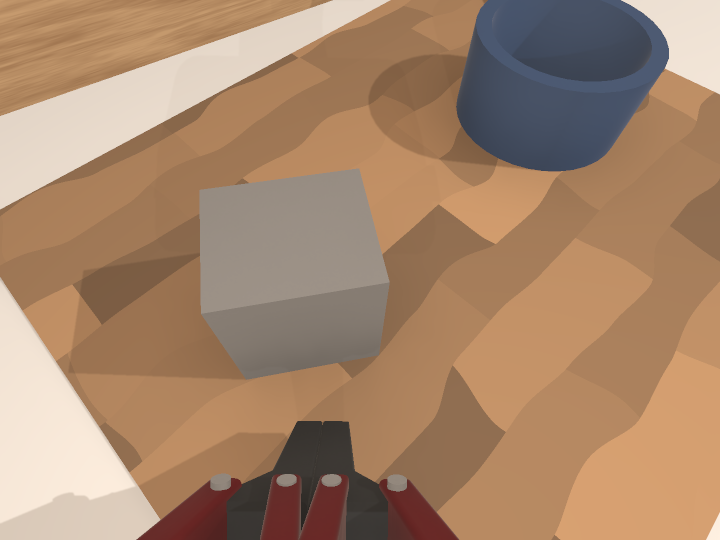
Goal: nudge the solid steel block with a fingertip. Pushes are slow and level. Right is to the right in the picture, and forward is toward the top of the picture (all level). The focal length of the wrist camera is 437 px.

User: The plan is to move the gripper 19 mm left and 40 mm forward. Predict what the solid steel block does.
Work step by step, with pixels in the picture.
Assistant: The push goes from (322, 449) to (277, 335).
In the picture, it goes mostly up.
The center of mass is at (298, 281). Projected to the push's height, it's at (302, 298).
The push's line passes left of the center of mass.
Pushing up, left of the center of mass, turns it clockwise.
Answer: It slides, and turns clockwise by about 15° (seen from above).

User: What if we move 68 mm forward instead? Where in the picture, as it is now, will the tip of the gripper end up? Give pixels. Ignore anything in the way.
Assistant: (329, 271)

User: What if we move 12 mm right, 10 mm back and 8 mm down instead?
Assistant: (359, 487)

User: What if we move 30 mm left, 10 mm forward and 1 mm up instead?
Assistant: (235, 417)

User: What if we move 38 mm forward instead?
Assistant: (327, 339)
